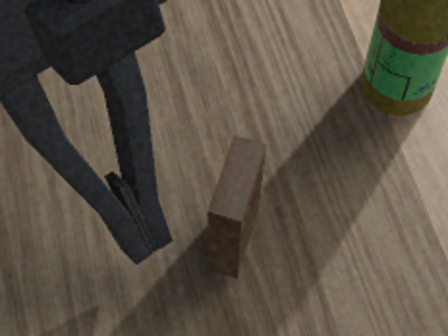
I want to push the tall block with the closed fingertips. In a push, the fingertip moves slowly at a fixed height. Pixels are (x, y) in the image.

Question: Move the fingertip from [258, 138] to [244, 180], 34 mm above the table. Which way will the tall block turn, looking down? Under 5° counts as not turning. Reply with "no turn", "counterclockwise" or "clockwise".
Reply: no turn
